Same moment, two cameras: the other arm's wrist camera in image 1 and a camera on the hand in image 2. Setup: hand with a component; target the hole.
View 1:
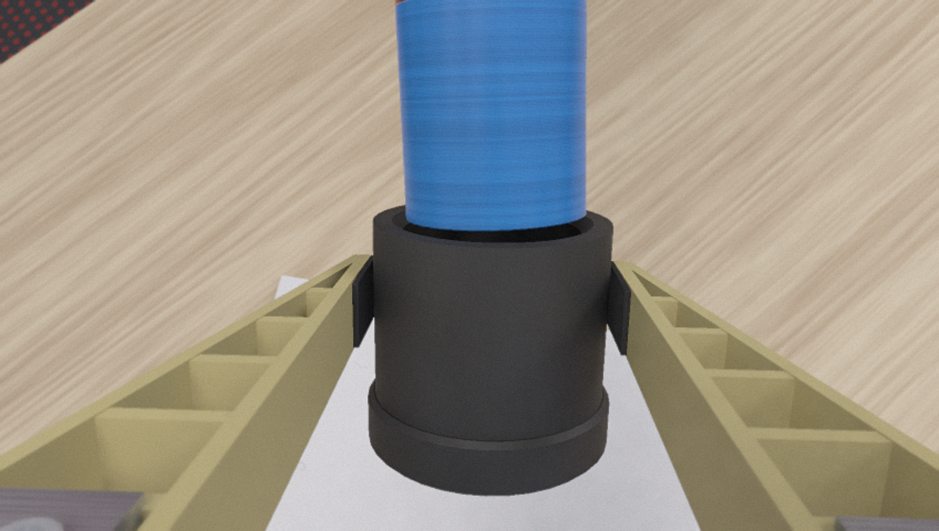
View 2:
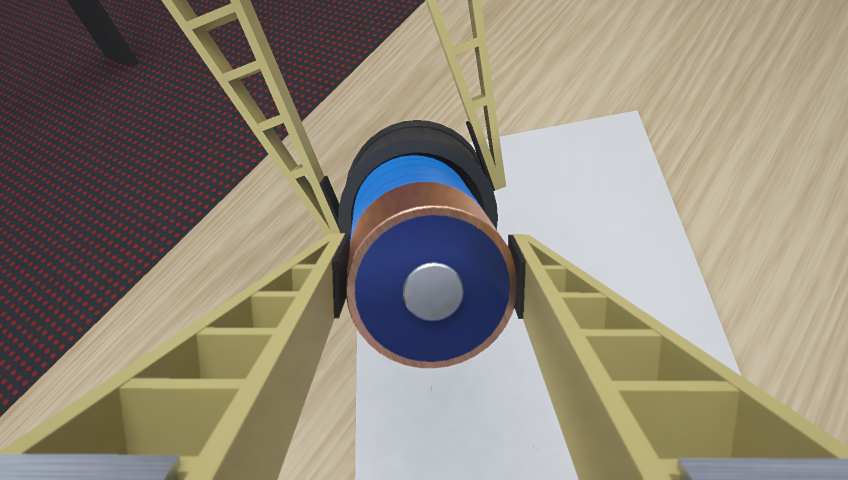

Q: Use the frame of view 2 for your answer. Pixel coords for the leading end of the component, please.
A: (413, 214)
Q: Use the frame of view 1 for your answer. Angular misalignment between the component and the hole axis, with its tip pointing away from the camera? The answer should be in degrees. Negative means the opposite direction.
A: -2
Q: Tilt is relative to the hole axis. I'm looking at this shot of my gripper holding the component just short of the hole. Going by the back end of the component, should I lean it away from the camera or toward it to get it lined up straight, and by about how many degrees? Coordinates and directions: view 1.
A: Toward the camera, 2°
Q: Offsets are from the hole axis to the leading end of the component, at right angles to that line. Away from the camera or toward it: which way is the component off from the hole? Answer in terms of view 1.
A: toward
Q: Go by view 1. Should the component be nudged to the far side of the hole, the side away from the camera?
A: Yes
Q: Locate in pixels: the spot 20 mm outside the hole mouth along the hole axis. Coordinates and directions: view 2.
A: (418, 237)
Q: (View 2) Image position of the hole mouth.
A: (418, 219)
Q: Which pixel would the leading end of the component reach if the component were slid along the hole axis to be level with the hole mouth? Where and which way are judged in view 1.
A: (495, 222)
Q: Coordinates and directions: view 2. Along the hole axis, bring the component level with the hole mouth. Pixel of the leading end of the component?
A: (413, 213)
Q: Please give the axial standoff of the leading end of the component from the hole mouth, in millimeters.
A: 1.1 mm
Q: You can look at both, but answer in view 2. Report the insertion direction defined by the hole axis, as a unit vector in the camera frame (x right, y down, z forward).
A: [-0.01, -0.26, 0.97]
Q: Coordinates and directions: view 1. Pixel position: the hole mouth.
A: (492, 219)
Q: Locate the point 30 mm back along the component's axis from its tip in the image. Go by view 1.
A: (491, 47)
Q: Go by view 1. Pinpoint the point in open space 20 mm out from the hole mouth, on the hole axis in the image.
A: (495, 111)
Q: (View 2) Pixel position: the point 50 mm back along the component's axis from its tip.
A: (428, 272)
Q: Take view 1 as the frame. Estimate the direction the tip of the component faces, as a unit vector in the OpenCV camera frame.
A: [0.03, 0.97, 0.22]
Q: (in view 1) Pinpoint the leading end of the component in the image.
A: (495, 216)
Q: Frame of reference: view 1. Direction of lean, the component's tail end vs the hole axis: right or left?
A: left
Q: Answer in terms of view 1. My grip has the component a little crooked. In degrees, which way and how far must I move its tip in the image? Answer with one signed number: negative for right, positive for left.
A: 3°
